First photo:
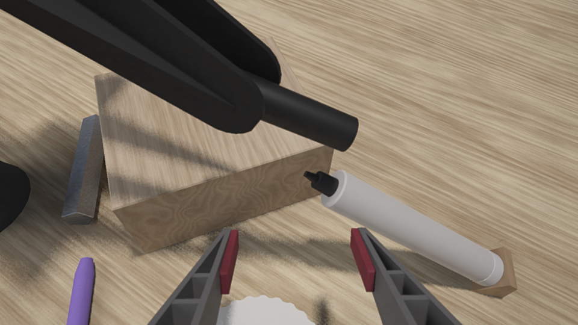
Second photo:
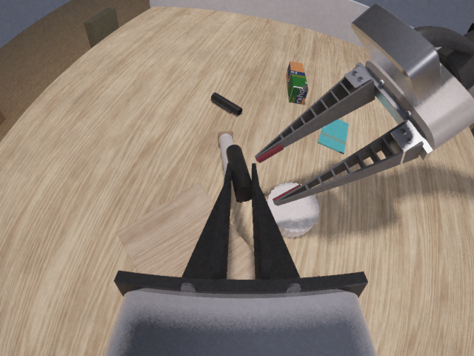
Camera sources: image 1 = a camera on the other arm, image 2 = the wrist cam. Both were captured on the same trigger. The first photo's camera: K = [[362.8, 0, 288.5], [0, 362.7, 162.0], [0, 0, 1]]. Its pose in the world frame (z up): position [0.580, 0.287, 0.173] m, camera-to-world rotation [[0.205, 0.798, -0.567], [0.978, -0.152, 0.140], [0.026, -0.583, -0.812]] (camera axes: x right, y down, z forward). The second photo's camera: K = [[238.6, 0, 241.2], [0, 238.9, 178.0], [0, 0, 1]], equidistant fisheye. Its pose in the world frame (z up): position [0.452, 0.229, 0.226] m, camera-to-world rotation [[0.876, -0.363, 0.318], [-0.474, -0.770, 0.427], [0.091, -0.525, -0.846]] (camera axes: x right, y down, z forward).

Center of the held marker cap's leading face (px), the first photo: [349, 134]
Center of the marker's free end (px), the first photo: [305, 173]
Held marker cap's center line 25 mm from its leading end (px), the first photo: [277, 105]
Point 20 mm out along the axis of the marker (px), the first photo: [259, 149]
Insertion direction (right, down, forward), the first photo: [0.83, 0.44, 0.34]
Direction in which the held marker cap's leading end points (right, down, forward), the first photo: [0.91, 0.34, 0.23]
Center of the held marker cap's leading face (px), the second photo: [233, 151]
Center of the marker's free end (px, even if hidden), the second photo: [235, 181]
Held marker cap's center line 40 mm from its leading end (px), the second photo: [242, 184]
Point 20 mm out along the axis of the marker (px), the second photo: [238, 194]
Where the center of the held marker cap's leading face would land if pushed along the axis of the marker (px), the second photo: [233, 150]
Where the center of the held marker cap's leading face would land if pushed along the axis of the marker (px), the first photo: [352, 136]

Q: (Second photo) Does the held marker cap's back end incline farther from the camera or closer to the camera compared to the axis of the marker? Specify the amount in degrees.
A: Farther, 9.8°

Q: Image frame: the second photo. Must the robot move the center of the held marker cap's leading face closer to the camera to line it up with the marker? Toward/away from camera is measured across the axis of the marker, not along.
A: No

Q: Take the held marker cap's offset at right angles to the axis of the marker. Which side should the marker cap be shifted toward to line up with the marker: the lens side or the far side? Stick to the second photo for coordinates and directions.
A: the far side

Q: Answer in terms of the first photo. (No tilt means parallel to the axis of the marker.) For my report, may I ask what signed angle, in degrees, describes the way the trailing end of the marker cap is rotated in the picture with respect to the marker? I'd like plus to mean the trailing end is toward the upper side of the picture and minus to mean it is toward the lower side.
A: -7.9°

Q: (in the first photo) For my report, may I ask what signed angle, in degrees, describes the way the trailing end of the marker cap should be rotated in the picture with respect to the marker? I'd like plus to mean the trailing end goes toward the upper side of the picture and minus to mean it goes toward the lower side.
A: +7.9°
